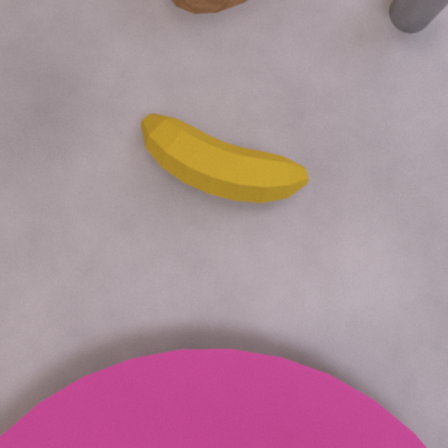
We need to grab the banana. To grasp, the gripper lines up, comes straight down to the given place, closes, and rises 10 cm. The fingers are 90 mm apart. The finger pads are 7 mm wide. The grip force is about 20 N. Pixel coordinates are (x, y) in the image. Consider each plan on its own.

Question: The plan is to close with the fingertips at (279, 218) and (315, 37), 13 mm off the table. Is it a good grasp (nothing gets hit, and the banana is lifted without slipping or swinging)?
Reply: No.

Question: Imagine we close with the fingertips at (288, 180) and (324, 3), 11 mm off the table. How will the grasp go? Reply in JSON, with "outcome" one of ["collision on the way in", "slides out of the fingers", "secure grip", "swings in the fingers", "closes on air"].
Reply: {"outcome": "collision on the way in"}
